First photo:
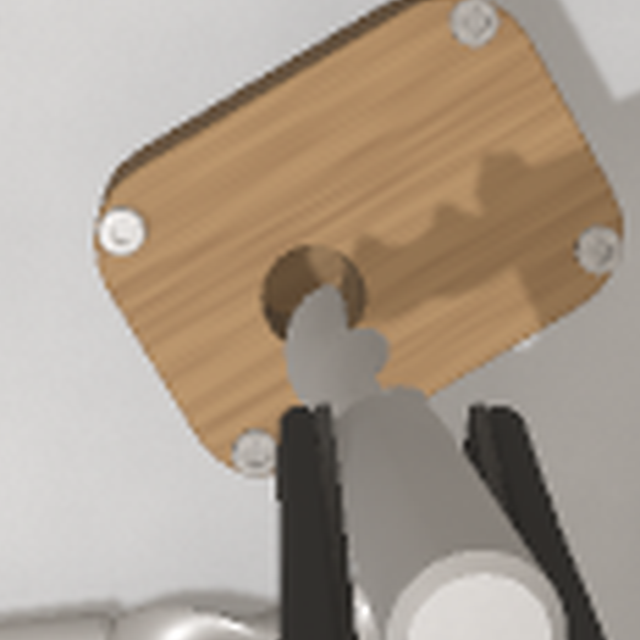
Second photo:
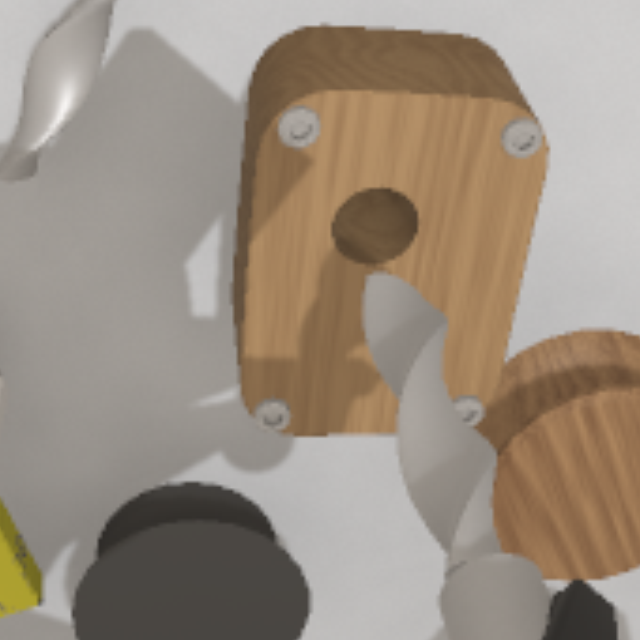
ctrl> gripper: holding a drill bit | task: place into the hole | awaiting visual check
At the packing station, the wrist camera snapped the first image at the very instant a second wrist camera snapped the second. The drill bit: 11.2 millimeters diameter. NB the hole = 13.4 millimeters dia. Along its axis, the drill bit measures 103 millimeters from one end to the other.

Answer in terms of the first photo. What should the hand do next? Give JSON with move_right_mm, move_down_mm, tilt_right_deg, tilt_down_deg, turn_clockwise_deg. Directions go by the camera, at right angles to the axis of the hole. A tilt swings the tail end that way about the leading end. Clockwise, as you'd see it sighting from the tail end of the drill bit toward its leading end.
{"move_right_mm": 0.8, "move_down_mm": -0.4, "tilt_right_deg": 0, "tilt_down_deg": 0, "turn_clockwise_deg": 0}

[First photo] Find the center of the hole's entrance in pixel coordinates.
(313, 297)

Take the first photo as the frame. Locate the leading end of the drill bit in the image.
(324, 332)

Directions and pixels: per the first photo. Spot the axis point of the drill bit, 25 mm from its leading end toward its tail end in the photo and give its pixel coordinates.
(346, 377)

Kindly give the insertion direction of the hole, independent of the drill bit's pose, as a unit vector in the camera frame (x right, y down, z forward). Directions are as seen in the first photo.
[-0.01, -0.21, 0.98]

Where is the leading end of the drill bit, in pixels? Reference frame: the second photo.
(397, 296)

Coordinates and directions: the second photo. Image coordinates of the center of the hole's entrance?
(375, 226)

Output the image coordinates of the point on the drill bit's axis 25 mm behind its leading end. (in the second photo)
(430, 404)

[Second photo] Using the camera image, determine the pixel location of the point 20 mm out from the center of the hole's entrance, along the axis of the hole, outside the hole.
(394, 295)

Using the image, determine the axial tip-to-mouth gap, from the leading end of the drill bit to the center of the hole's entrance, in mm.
21.7

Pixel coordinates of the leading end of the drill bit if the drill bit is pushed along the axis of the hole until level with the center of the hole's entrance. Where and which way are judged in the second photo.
(376, 221)

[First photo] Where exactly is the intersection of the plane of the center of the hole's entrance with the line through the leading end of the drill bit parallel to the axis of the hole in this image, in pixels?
(307, 301)
